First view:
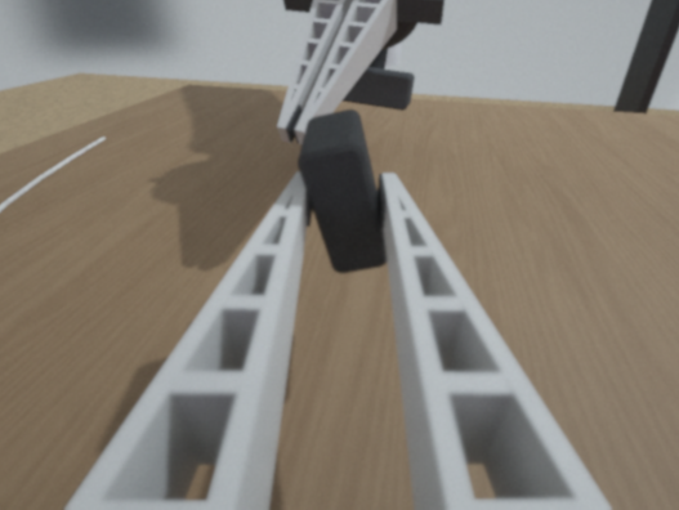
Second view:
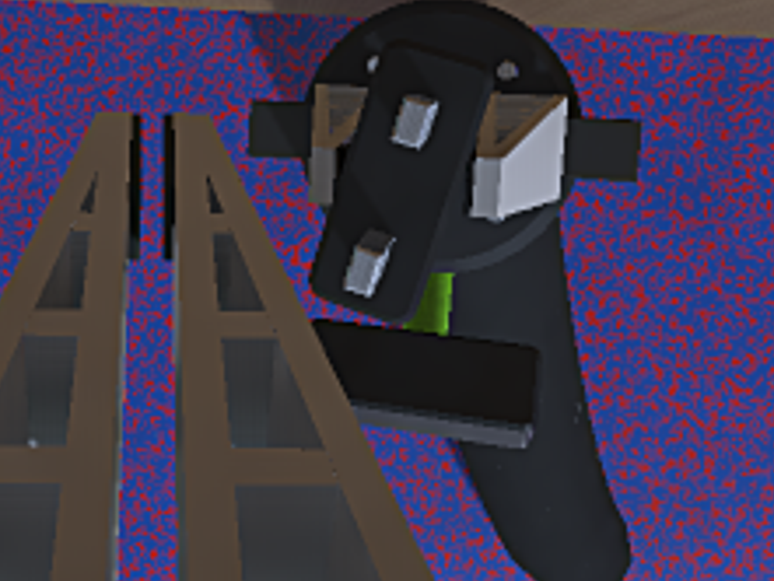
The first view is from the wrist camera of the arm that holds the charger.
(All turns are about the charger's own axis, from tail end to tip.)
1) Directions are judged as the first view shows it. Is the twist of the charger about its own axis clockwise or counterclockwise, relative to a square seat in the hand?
Counterclockwise

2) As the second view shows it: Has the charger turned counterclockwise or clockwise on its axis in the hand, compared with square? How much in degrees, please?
Clockwise, 14°
